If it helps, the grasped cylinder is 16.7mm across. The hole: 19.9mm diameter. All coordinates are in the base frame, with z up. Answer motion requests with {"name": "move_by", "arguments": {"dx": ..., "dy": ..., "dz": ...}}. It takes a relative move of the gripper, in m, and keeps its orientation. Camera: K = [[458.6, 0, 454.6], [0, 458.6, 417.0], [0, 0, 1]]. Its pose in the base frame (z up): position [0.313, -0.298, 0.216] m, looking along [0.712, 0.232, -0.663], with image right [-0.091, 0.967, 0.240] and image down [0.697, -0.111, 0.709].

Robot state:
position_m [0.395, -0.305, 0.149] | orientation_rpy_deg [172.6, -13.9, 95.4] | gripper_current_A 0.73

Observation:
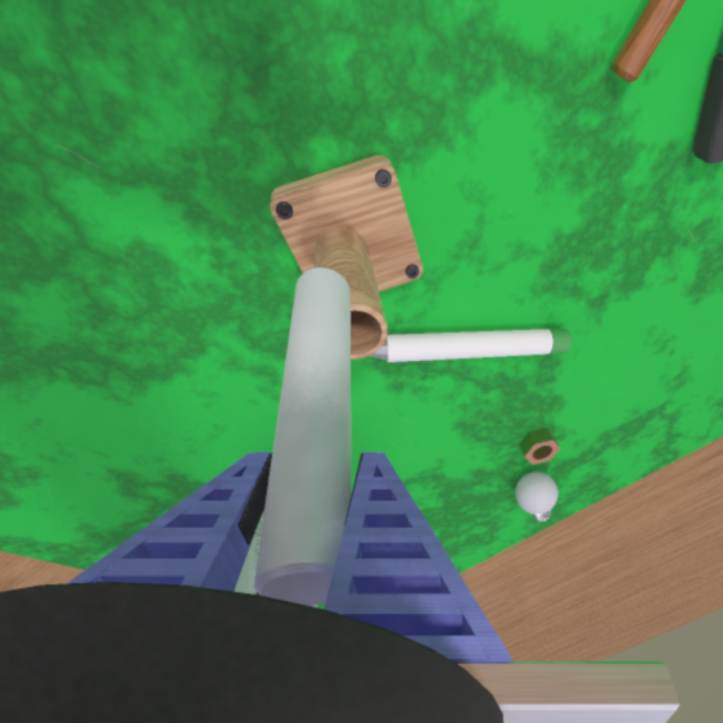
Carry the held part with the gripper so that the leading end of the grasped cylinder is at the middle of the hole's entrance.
{"name": "move_by", "arguments": {"dx": 0.021, "dy": 0.009, "dz": -0.005}}
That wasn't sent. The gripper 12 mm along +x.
{"name": "move_by", "arguments": {"dx": 0.012, "dy": 0.000, "dz": 0.000}}
